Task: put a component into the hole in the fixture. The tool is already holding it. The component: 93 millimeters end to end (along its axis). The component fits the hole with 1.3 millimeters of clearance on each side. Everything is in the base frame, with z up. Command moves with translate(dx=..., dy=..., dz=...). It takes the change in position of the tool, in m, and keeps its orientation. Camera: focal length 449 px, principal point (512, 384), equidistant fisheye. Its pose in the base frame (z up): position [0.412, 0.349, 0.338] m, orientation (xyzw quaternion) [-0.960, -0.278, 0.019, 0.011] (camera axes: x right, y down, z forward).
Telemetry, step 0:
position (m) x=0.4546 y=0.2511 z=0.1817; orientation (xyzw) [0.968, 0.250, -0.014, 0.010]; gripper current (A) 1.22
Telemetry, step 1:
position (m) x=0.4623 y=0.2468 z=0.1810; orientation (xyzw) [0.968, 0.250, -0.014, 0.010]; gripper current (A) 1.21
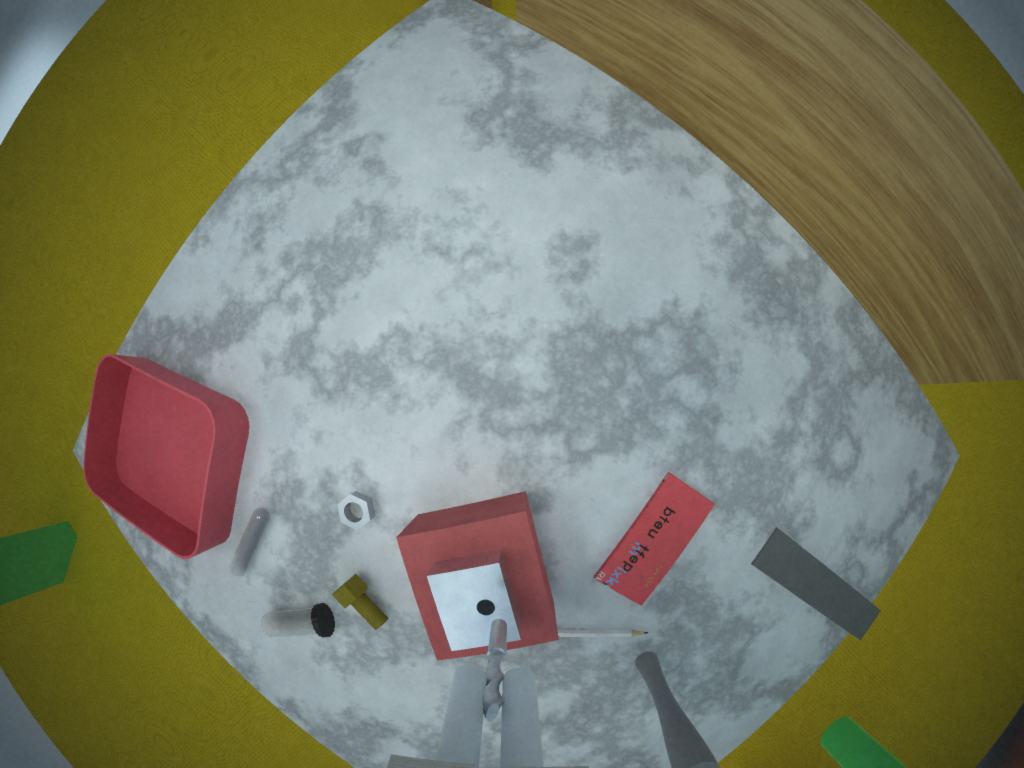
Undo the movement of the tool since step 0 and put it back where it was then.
translate(dx=-0.0077, dy=0.0043, dz=0.0007)
